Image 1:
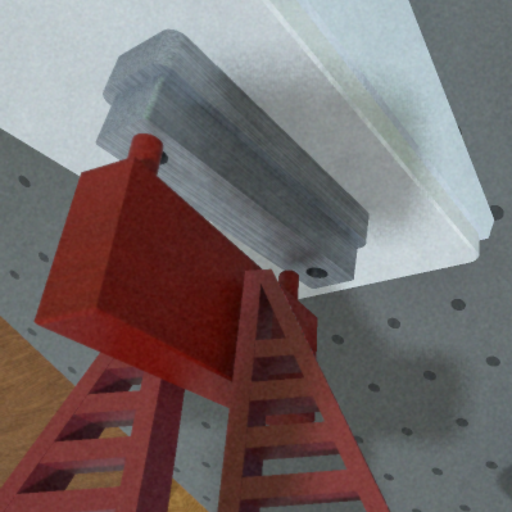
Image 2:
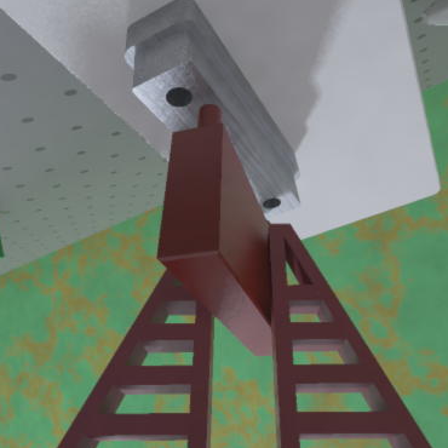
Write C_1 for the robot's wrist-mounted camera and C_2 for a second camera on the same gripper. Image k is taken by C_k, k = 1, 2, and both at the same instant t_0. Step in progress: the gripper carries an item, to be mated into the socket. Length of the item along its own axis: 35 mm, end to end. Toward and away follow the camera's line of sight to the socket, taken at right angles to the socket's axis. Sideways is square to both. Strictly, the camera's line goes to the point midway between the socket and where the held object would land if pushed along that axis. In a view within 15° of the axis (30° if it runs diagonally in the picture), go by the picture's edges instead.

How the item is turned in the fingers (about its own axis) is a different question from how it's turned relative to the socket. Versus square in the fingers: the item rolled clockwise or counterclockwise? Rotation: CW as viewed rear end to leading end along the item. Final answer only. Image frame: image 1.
Counterclockwise
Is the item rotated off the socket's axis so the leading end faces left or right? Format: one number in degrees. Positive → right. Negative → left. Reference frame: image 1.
-5
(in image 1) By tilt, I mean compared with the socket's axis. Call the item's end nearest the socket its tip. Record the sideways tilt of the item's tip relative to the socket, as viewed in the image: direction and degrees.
Left, 5°
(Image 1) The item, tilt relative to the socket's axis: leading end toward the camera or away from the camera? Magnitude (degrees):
Away, 4°
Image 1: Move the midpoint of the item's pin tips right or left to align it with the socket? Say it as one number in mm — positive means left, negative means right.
-3
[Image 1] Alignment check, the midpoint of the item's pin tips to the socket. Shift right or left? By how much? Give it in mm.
Right, 3 mm
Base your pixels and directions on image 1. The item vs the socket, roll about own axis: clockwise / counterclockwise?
Clockwise
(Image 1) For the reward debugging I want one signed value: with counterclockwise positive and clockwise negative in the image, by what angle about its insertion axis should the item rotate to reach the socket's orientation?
11°
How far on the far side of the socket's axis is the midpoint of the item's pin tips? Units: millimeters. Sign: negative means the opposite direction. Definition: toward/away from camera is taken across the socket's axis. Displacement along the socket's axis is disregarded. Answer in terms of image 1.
-3
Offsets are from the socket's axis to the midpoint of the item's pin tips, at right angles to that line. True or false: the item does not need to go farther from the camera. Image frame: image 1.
False
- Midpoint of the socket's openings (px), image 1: x=247, y=223
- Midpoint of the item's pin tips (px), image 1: x=231, y=219
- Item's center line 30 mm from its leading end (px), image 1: x=213, y=358
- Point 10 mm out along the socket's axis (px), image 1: x=237, y=264
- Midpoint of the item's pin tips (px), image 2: x=240, y=175
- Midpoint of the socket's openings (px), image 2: x=233, y=159
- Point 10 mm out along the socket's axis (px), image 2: x=238, y=193
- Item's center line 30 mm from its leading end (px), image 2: x=241, y=294
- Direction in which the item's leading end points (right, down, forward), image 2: [-0.01, -0.79, 0.62]
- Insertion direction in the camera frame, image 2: [-0.12, -0.76, 0.63]
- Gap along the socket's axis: 2 mm
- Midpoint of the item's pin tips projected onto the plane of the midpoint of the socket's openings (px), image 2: x=239, y=169
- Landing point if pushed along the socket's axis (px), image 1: x=233, y=211
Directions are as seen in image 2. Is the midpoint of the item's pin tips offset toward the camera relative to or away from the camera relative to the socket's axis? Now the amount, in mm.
Away, 4 mm
